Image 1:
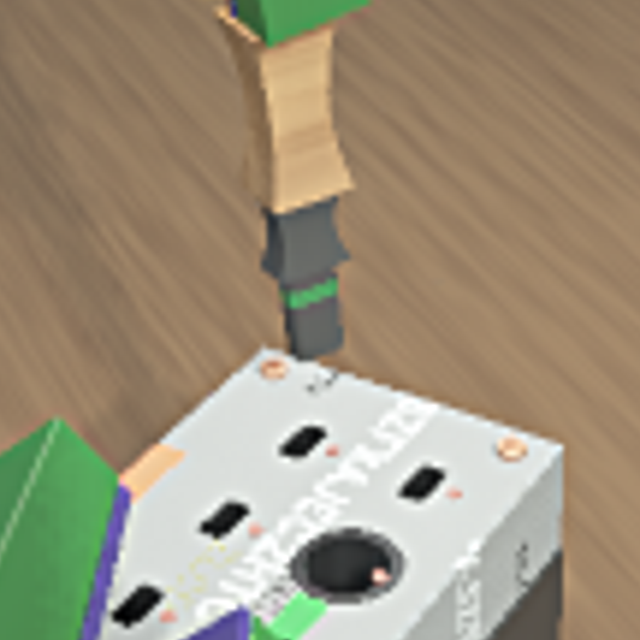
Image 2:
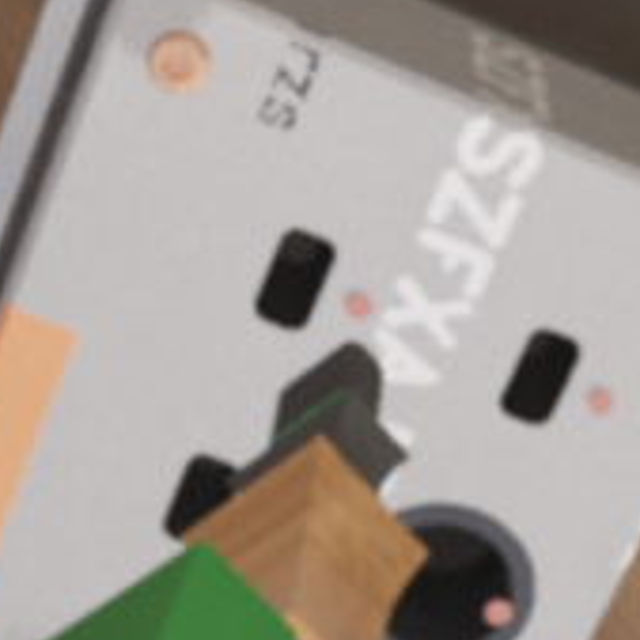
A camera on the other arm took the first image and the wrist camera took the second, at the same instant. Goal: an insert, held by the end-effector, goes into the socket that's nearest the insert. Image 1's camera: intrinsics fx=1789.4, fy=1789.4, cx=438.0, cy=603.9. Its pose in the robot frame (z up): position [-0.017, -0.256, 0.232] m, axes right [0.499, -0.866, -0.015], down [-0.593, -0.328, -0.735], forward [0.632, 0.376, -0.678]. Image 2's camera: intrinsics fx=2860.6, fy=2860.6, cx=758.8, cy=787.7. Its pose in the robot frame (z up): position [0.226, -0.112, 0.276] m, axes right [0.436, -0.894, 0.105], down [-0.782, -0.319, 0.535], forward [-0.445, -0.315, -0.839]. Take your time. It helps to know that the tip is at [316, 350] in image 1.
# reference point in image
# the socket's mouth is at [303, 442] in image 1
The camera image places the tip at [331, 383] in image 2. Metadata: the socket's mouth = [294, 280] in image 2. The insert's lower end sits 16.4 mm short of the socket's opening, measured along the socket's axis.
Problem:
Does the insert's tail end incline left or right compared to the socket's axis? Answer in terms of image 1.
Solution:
Left
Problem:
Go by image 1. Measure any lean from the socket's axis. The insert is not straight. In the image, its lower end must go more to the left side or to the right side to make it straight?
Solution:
left
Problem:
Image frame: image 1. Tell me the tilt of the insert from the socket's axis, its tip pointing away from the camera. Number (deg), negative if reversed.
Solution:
-1
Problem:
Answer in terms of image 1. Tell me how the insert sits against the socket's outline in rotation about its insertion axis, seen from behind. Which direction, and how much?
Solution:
Clockwise, 28 degrees
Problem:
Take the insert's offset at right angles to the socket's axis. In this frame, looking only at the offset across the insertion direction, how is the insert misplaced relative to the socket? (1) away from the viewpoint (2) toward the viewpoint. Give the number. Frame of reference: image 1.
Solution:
2
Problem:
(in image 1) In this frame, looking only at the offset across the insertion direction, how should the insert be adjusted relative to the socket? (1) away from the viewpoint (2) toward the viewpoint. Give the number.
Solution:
1
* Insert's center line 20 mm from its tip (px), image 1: [300, 218]
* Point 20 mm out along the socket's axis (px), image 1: [294, 323]
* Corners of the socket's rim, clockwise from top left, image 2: [286, 222], [342, 244], [303, 337], [247, 315]
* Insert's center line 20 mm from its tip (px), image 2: [310, 512]
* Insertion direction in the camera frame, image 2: [-0.10, -0.53, 0.84]
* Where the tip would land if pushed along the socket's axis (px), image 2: [336, 290]
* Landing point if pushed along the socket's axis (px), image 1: [323, 446]
